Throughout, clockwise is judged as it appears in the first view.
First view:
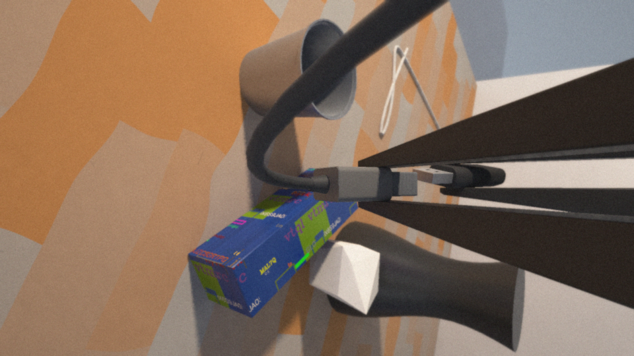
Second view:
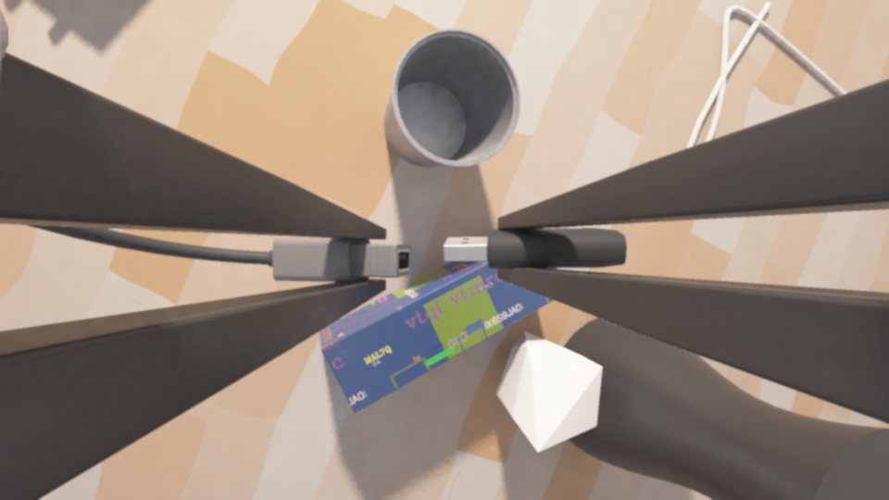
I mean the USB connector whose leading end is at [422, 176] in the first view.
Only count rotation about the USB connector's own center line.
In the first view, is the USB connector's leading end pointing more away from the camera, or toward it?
toward
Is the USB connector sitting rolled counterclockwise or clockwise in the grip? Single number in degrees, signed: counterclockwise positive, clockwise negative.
-12
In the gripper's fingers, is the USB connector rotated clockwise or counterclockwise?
clockwise
